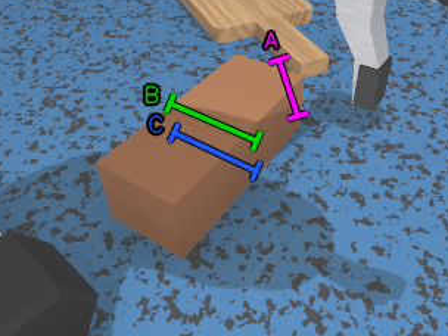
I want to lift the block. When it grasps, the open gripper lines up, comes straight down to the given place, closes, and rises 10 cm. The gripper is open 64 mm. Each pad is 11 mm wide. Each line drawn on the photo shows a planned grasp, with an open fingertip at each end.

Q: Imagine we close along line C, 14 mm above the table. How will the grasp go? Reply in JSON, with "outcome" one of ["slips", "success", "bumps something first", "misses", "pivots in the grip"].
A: {"outcome": "success"}
